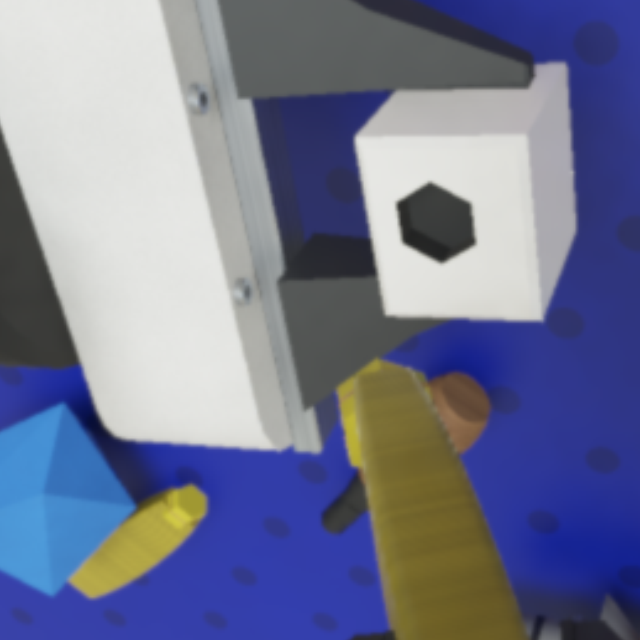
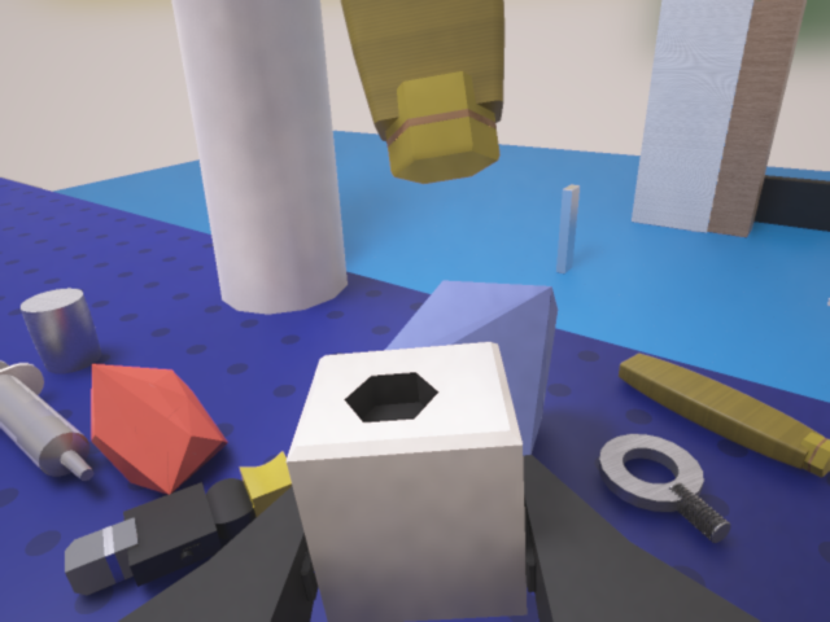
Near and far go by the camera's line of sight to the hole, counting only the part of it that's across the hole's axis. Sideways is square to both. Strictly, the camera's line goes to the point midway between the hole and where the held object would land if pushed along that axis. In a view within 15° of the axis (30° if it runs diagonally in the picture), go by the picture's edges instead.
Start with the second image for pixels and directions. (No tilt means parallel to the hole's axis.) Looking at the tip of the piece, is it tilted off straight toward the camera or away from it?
Toward
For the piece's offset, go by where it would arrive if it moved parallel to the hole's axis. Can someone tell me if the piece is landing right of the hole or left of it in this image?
It's landing right of it.
